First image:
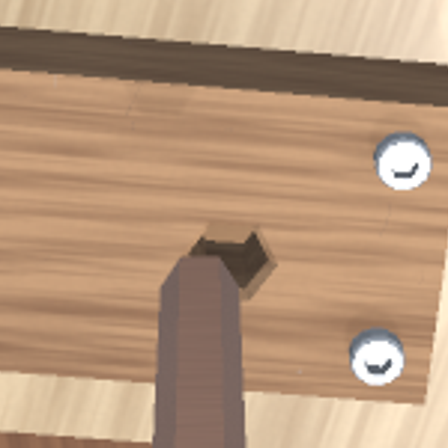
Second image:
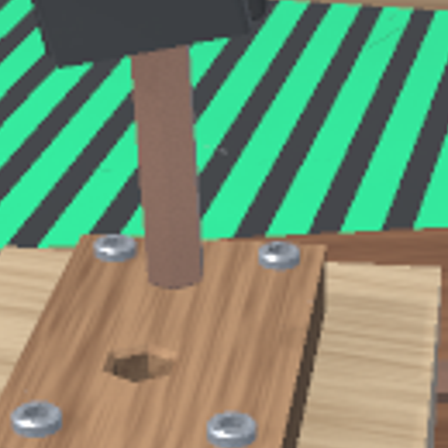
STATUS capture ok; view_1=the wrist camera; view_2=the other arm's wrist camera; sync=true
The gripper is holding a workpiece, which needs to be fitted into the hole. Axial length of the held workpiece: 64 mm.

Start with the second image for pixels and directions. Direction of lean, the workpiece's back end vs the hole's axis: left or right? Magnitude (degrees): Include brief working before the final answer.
Leading end at (176, 278)
20 mm back along its center line: (164, 111)
If it were straight, that would be at (170, 110)
The difference has a component of 6.5 px left
At about 9.34 px/mm, that's 6.5 / 9.34 = 0.7 mm
Its back end leans asin(0.7 / 20) = 2° that way, so its leading end points right
Final answer: 2 degrees left
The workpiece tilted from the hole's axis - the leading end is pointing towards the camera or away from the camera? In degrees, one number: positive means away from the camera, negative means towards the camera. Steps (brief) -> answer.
If it were straight, the workpiece would be seen about 64° from end-on
It's seen about 64° from end-on
Its back end leans 64 - 64 = 0°
Final answer: 0
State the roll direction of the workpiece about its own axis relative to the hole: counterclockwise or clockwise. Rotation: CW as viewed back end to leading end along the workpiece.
Counterclockwise
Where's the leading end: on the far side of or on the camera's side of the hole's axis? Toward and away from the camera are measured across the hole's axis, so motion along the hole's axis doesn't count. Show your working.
The second image: leading end at (176, 278), hole at (141, 362)
The first image: leading end at (199, 284), hole at (228, 261)
Let g be the gap along the axis, d the offset away from the second image's camera, and s the offset to the right in the second image
s ≈ 4.2 mm
In the second image it looks 9.3 mm out along the axis: 0.88 g + 0.47 d - 0.01 s = 9.3
In the first image it looks -2.6 mm across the axis (right is positive): -1.0 d - 0.08 s = -2.6
Solving: g = 9.4 mm, d = 2.3 mm
Final answer: Far side
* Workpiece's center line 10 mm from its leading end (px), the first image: (199, 364)
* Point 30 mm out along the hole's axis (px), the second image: (130, 113)
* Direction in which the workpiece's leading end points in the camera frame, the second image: [0.02, 0.87, 0.50]
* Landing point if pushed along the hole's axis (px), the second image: (178, 351)
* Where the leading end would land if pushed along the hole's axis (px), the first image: (201, 223)
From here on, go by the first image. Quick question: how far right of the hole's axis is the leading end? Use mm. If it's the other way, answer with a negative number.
-2.6
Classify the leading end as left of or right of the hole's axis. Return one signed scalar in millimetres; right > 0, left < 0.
-2.6
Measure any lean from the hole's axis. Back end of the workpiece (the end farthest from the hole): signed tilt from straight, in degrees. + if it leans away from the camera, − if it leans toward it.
2°
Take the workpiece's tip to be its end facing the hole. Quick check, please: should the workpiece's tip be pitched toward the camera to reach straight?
No
